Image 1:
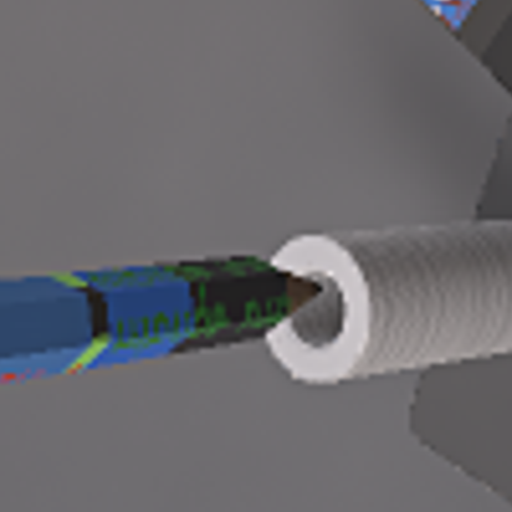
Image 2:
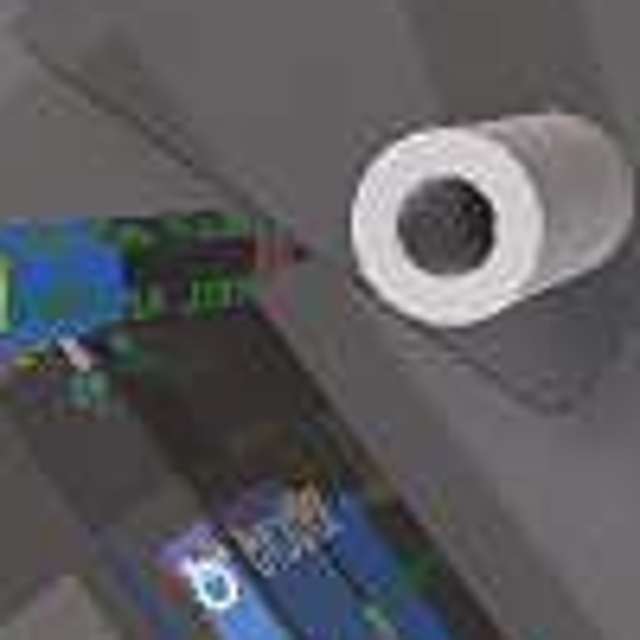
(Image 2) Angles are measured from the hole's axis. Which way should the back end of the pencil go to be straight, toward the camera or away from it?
Toward the camera, by 12°.
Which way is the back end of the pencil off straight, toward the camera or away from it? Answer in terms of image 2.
Away from the camera, by 12°.
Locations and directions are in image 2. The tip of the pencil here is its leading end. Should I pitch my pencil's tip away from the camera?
Yes.
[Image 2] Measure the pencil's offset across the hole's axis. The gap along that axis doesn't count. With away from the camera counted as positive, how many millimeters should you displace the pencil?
-11 mm
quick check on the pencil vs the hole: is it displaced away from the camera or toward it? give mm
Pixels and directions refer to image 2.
away from the camera, 11 mm
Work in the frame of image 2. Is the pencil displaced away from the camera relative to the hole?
Yes
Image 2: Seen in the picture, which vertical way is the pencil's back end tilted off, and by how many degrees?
Up, 5°
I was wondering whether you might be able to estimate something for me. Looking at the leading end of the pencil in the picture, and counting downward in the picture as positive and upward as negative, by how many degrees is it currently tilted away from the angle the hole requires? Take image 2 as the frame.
+5°
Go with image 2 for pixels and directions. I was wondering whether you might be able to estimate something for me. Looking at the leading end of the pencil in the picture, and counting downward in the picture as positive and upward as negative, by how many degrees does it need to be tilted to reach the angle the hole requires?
-5°
